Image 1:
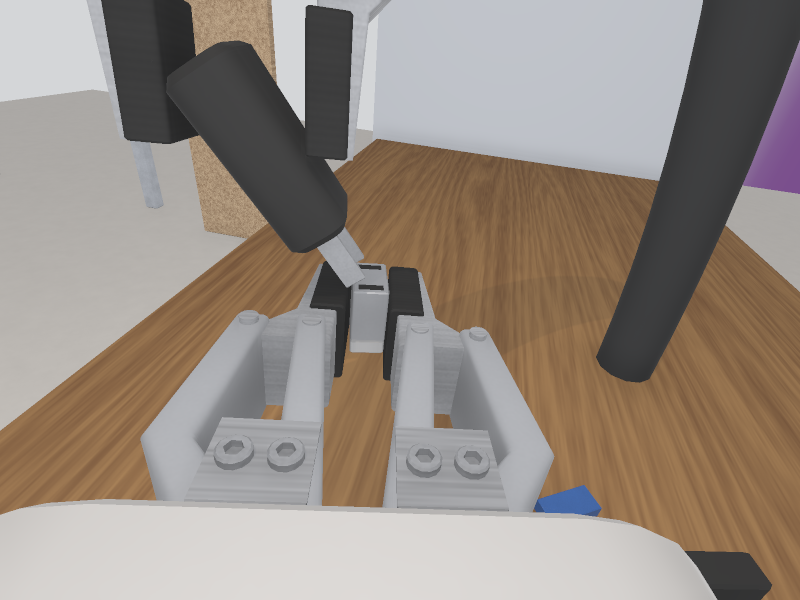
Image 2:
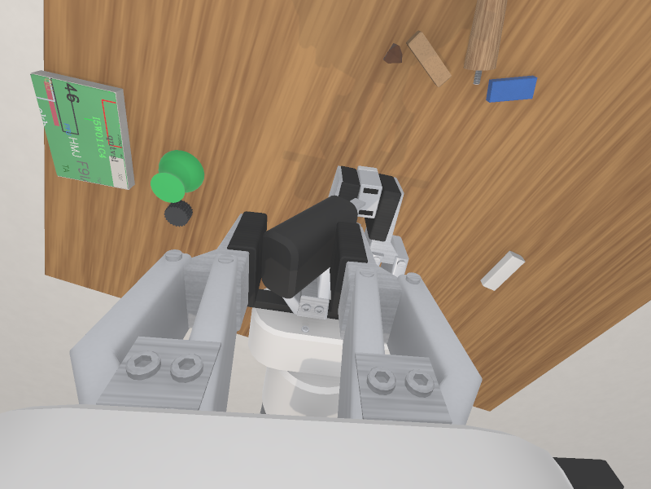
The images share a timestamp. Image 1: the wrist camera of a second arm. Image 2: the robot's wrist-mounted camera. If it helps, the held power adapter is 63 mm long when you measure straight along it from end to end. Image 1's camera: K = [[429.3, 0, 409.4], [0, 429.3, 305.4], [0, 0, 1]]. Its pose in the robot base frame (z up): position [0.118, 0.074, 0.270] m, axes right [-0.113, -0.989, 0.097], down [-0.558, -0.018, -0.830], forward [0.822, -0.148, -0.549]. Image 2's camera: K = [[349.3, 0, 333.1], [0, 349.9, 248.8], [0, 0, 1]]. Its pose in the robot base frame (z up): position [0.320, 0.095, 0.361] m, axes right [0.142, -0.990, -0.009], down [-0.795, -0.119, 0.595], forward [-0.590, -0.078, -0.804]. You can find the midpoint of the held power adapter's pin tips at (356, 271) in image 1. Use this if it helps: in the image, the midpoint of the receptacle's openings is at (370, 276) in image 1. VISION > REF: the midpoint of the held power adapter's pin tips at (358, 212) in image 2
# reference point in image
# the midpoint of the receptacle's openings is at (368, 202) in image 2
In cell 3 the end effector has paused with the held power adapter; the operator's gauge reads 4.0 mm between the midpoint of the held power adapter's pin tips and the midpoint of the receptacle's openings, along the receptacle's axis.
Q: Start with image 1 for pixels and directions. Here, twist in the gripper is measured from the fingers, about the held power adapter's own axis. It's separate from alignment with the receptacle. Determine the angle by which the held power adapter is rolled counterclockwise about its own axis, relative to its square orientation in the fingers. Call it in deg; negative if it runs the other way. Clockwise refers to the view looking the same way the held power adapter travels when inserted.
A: -0.5
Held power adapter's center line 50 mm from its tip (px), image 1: (245, 114)
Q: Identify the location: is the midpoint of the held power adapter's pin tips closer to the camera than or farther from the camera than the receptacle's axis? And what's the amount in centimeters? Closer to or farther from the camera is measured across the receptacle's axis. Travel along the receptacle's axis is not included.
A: Closer, 0.46 cm
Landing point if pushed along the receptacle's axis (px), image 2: (357, 208)
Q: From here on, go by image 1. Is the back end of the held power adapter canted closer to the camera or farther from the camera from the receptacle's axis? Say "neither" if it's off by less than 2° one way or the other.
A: neither
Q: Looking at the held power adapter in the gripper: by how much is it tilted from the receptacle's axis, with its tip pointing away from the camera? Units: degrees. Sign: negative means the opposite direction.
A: 1.0
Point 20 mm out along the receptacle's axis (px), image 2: (372, 223)
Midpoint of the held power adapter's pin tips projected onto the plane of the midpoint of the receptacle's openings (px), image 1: (355, 283)
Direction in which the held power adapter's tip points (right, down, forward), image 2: [0.55, -0.41, 0.73]
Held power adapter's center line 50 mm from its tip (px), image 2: (297, 253)
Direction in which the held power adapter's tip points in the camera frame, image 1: [0.47, 0.71, 0.52]
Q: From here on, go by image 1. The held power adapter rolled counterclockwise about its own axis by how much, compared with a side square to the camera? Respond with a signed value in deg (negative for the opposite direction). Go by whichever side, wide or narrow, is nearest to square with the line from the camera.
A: -15.3
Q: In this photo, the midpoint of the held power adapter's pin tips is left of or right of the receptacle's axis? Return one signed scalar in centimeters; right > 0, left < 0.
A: -0.44
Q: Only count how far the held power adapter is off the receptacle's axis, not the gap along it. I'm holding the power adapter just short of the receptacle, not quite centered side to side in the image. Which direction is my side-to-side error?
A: Leftward.
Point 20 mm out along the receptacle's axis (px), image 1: (375, 217)
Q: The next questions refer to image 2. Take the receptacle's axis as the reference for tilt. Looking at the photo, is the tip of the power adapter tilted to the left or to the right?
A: To the right.
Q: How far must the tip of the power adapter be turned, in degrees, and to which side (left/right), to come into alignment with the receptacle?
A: 32.2 degrees, left
